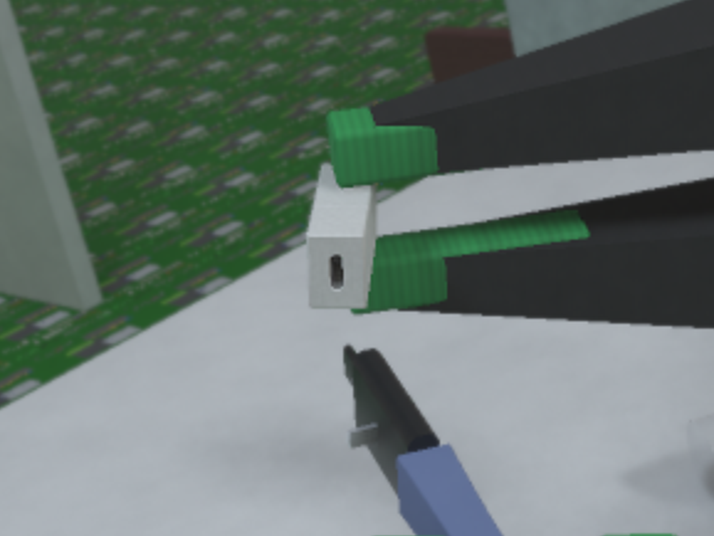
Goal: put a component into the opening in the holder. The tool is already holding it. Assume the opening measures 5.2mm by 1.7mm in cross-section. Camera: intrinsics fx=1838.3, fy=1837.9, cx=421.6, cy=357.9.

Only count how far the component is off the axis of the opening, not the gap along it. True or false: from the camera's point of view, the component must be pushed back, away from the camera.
True

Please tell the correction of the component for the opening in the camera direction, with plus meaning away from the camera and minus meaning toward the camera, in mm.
+3.3 mm

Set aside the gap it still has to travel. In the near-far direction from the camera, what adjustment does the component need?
Move it farther from the camera.

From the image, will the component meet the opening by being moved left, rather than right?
Yes

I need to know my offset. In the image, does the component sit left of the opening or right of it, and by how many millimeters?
Right of it, 3.3 mm

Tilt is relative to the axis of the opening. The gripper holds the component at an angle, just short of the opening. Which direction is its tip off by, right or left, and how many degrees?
Left, 23 degrees

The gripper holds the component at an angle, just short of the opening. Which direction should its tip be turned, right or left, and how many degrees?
Right, 23 degrees

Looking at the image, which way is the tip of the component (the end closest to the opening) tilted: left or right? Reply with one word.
left
